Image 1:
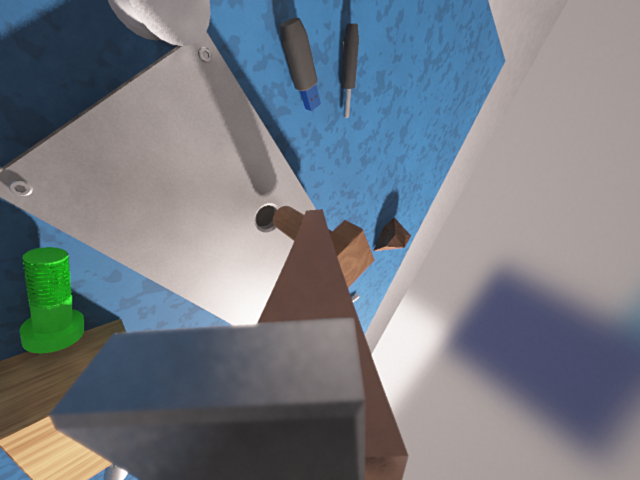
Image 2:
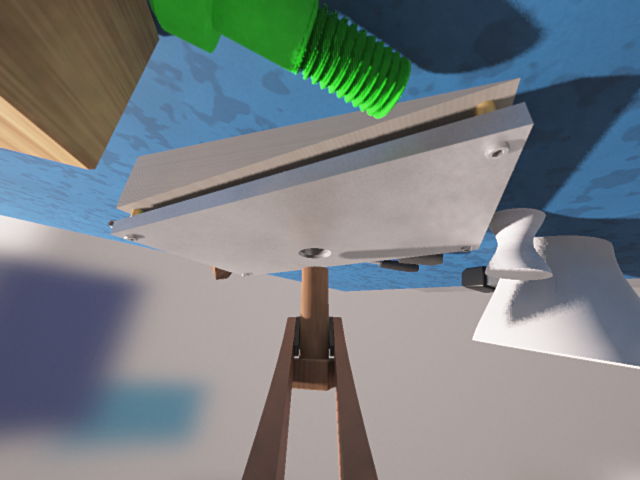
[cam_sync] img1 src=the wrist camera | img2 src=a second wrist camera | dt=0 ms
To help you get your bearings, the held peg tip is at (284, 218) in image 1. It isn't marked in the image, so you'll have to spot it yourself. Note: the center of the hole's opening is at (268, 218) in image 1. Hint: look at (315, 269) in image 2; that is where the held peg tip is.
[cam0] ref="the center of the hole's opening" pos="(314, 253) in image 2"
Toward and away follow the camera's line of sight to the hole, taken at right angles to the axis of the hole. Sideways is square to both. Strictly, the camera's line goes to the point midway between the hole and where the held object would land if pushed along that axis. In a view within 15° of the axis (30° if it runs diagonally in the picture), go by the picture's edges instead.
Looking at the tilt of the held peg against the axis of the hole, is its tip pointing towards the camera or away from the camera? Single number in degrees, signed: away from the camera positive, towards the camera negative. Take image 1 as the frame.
0
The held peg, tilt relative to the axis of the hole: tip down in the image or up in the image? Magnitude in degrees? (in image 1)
Up, 1°
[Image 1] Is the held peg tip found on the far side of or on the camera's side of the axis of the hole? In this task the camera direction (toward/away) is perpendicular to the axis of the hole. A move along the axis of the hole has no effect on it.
Far side
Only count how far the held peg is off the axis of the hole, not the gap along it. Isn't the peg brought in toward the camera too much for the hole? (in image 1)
No
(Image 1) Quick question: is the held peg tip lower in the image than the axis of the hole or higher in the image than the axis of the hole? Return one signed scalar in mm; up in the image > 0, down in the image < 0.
4.9
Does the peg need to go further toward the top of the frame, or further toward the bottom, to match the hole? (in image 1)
Further toward the bottom
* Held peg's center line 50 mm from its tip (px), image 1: (346, 259)
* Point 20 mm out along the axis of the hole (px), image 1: (287, 231)
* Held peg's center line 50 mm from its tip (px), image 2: (313, 376)
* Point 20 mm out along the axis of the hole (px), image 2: (314, 292)
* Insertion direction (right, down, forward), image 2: [0.00, -0.93, 0.36]
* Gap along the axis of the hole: 7.2 mm
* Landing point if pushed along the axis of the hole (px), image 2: (315, 257)
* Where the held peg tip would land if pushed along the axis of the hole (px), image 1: (277, 213)
